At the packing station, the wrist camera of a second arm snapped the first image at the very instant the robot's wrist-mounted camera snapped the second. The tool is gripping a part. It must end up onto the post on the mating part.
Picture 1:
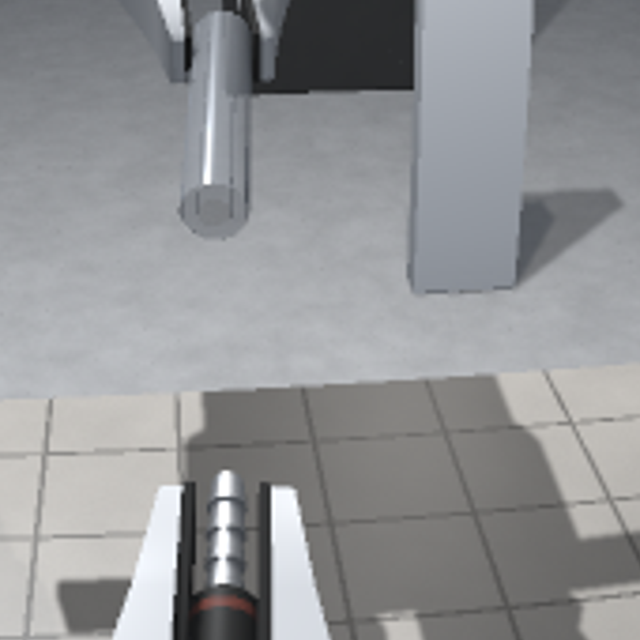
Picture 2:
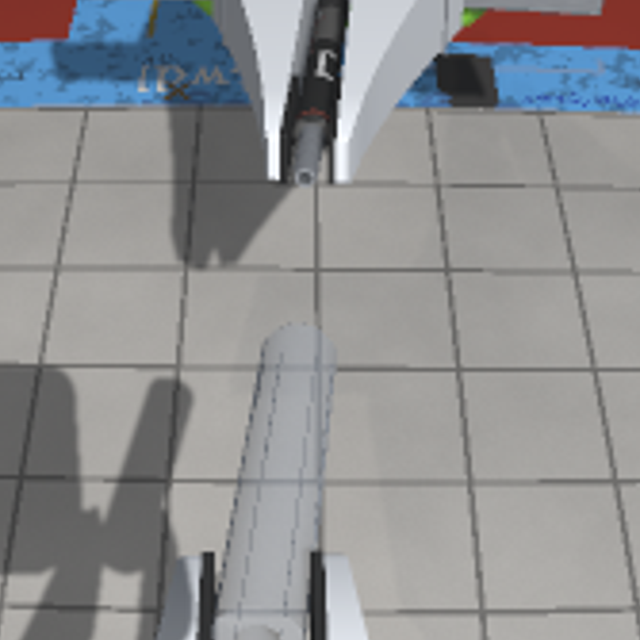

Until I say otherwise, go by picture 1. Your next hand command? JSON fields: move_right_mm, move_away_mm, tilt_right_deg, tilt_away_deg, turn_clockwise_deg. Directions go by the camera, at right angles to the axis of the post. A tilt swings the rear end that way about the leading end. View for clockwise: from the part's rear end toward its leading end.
{"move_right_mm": 3.0, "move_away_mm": -0.1, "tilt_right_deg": 0, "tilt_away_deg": 0, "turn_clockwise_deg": 0}
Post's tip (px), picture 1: (227, 482)
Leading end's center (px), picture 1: (214, 213)
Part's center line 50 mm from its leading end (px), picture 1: (222, 42)
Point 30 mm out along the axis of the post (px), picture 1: (232, 310)
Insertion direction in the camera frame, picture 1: [-0.04, 0.61, -0.79]
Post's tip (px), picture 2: (305, 178)
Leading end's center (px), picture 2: (299, 353)
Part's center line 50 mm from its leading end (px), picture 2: (260, 623)
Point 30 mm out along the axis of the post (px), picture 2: (290, 271)
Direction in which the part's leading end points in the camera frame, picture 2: [0.11, -0.55, 0.83]
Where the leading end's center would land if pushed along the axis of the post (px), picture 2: (323, 178)
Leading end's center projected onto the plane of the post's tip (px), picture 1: (201, 481)

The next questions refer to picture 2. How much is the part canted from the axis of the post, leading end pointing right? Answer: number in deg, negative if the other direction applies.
0
